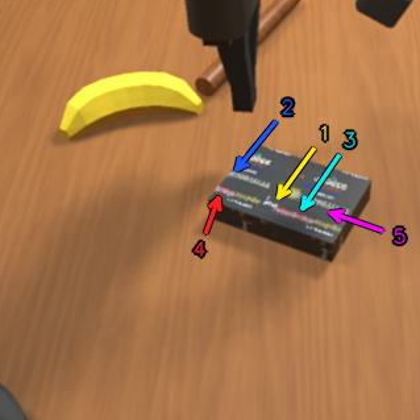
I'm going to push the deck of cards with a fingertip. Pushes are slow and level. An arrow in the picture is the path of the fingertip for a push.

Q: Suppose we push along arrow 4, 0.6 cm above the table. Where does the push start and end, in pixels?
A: From [205, 232] to [218, 198]

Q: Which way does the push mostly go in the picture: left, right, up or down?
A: up

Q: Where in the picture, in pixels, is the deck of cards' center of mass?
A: [290, 199]

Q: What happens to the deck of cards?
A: It slides, and turns clockwise by about 25° (seen from above).
